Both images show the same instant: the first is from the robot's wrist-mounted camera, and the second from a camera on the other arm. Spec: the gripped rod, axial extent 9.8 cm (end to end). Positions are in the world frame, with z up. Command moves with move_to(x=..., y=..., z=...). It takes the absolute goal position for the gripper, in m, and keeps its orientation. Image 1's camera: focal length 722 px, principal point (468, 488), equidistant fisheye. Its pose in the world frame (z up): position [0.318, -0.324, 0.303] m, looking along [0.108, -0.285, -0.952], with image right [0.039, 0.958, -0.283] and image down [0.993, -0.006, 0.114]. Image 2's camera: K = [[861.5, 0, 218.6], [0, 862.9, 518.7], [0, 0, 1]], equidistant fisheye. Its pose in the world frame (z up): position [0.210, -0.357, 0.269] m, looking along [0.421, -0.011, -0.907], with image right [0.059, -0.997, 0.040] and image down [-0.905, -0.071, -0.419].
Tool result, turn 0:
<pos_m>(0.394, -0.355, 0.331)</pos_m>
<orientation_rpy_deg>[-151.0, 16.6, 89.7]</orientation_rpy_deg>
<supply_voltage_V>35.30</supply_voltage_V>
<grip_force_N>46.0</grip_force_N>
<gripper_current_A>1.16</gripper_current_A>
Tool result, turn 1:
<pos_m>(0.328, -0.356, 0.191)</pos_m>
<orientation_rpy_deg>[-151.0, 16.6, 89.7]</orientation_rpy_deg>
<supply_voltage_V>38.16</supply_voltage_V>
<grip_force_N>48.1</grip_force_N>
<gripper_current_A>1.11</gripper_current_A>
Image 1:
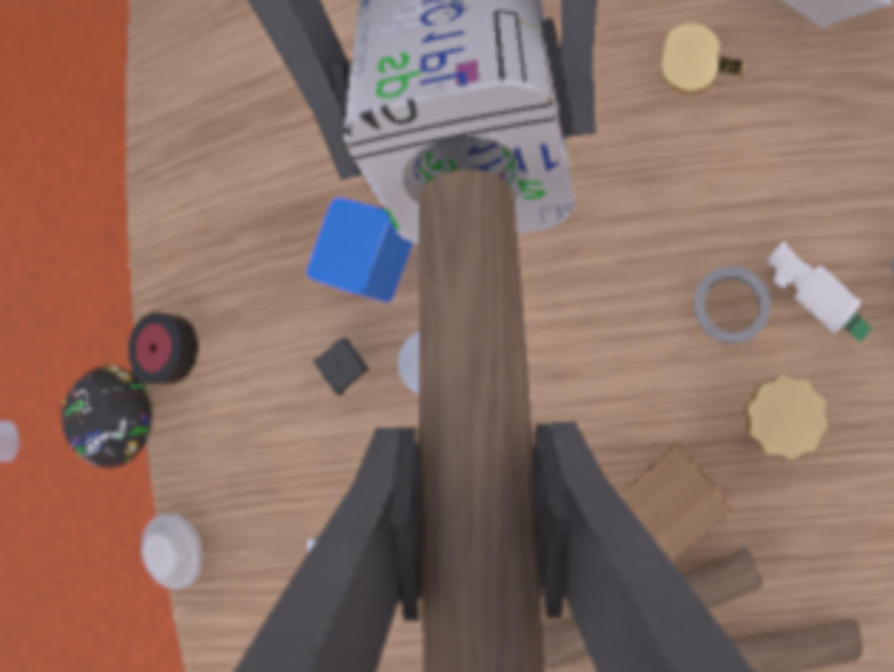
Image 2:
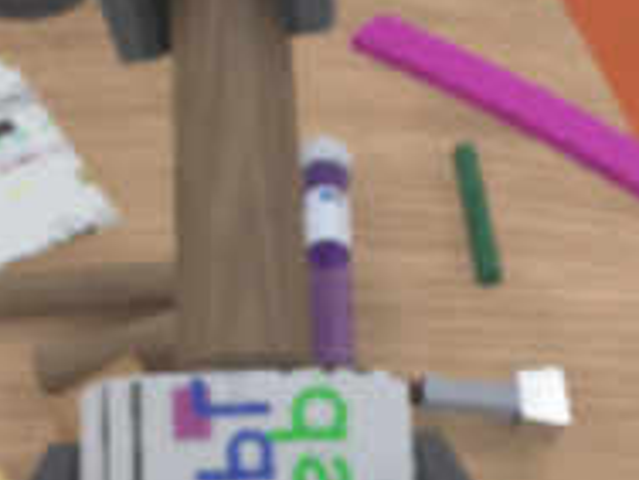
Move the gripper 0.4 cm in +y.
move_to(x=0.328, y=-0.352, z=0.191)
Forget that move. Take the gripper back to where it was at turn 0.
move_to(x=0.394, y=-0.355, z=0.331)
